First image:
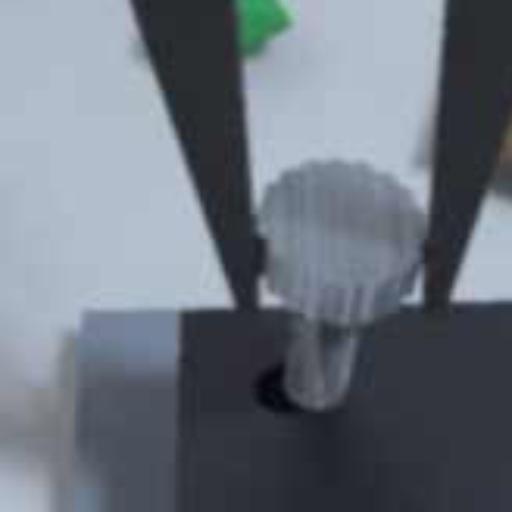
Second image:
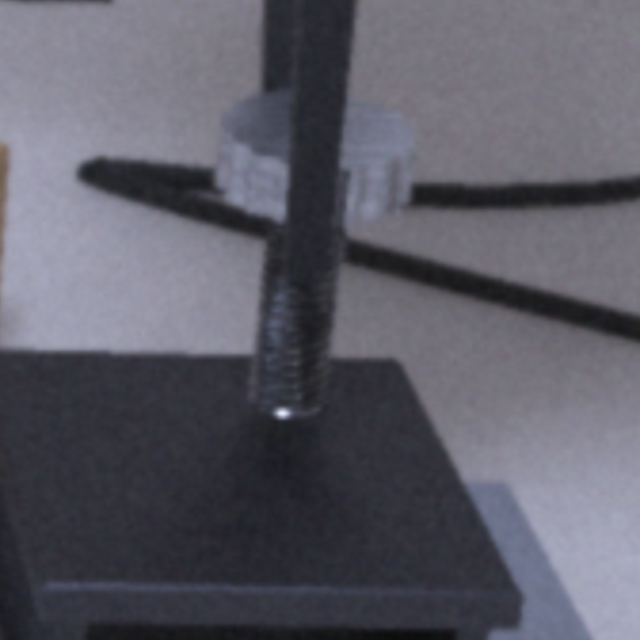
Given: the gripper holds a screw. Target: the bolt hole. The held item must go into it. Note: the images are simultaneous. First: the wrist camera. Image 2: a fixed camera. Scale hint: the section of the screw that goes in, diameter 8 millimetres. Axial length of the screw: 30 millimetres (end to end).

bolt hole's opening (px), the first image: [284, 388]
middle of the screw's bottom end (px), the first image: [315, 386]
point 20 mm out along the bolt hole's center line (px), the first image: [278, 284]
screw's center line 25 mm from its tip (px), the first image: [338, 251]
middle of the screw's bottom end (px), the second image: [286, 401]
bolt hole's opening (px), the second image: [287, 401]
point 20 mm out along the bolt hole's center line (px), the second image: [305, 213]
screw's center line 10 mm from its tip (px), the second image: [296, 311]
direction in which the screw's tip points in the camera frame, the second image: [-0.07, 0.86, 0.51]
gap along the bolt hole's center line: 1 mm
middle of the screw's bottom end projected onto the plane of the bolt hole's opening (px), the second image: [285, 415]
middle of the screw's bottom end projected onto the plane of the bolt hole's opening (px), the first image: [316, 393]
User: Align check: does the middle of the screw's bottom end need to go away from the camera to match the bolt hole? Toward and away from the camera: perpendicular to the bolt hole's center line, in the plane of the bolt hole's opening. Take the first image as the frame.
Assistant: yes
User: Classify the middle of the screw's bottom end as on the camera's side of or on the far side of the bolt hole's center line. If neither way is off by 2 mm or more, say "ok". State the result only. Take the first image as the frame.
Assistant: ok
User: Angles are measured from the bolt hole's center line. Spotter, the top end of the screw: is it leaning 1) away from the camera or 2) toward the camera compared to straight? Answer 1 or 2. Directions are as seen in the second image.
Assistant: 2
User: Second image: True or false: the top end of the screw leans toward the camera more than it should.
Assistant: True
